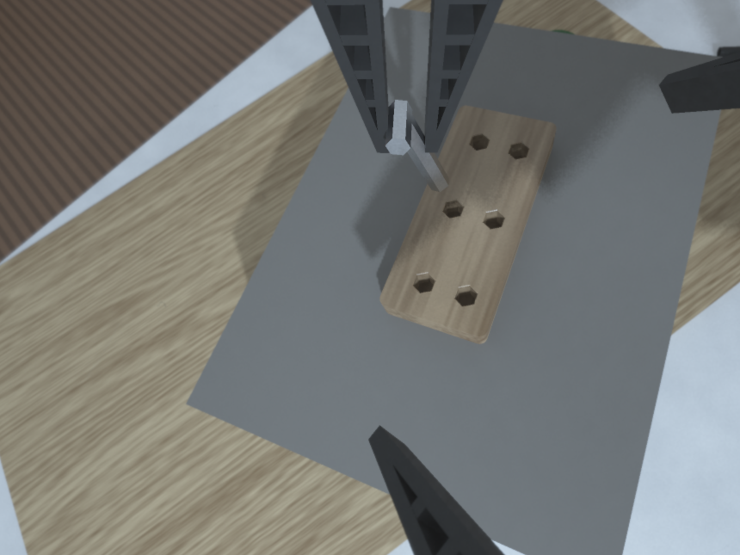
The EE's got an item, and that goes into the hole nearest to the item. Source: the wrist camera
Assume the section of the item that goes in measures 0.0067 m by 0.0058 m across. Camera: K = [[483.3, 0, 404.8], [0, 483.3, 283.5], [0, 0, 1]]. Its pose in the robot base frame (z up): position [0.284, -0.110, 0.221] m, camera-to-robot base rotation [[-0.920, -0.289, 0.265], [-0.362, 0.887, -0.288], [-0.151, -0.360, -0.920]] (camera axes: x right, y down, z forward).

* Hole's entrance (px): (453,208)
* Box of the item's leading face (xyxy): [433, 177, 447, 191]
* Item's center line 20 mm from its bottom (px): (415,142)
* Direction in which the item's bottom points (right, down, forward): [0.42, 0.44, 0.79]
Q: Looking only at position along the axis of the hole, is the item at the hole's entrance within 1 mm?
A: No
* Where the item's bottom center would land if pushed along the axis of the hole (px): (443,205)
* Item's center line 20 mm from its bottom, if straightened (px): (434,145)
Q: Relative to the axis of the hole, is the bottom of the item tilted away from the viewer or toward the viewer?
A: Toward
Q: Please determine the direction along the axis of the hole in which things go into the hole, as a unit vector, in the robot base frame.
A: [0.00, 0.00, -1.00]
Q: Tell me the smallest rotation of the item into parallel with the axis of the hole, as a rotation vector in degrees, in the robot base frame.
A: [0, -18, 0]
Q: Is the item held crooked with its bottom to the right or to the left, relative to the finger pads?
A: Right
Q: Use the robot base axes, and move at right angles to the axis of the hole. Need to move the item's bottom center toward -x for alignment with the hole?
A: Yes
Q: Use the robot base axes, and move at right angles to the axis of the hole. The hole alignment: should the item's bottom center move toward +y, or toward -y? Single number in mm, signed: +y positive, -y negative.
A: 0.1
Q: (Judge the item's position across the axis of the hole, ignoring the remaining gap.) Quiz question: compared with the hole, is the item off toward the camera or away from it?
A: Away from it
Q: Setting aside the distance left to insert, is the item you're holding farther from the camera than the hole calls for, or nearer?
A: Farther
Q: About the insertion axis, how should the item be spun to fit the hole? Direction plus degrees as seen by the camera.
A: CW 21°
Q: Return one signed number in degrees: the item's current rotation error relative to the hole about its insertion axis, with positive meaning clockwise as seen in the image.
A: -21
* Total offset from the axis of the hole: 3.5 mm
